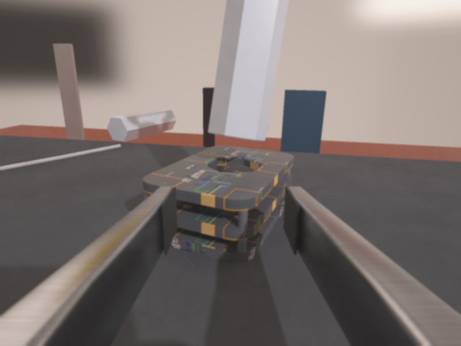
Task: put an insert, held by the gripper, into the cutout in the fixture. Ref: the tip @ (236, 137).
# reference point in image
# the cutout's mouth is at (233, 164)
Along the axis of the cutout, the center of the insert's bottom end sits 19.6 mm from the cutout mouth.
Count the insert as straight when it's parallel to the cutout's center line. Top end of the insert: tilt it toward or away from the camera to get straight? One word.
toward
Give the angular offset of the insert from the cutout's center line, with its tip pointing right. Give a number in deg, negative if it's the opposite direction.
-7
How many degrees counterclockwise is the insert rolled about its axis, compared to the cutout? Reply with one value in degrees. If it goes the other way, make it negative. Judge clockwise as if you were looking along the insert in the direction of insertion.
-1
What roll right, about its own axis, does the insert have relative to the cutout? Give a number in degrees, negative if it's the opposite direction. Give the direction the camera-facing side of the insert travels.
-1
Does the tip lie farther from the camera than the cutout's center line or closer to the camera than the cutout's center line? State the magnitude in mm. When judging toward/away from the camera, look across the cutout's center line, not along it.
Unclear from this view: somewhere between 3.0 mm closer and 8.0 mm farther. A closer look or another angle would help.
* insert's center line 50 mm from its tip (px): (247, 65)
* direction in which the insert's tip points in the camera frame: [-0.15, 0.98, 0.15]
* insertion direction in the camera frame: [-0.02, 0.95, 0.31]
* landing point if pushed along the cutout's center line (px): (236, 163)
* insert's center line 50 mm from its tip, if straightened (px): (238, 63)
